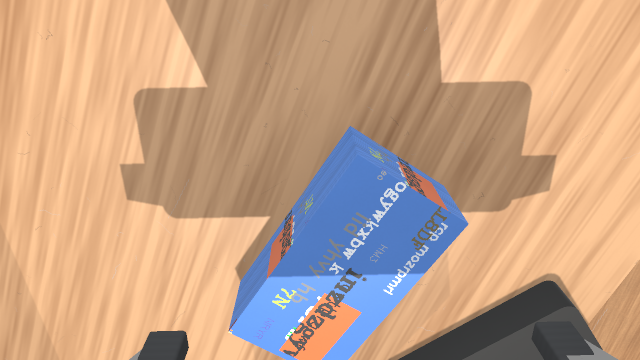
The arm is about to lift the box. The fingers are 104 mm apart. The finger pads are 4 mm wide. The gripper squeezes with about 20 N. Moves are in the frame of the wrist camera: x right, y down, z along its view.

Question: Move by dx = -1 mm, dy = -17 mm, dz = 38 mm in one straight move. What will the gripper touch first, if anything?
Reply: Nothing
